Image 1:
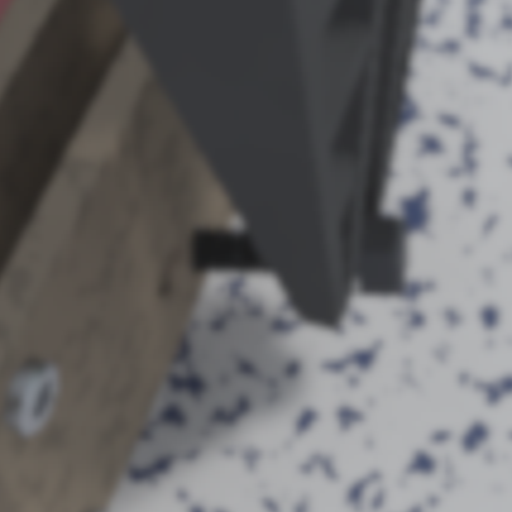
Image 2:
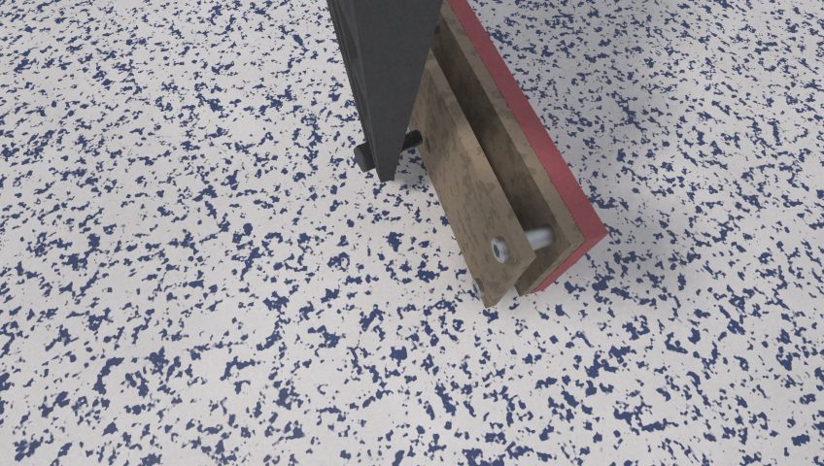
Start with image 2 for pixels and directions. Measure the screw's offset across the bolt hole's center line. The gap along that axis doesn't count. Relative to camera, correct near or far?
Far
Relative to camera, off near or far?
Near
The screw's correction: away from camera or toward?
Away from the camera.
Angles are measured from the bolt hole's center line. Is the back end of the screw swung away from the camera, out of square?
No
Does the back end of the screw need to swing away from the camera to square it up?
Yes
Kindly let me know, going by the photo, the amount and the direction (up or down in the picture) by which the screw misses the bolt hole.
Up, 3.0 mm
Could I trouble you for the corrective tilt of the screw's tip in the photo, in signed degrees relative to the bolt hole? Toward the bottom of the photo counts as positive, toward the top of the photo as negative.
+6°
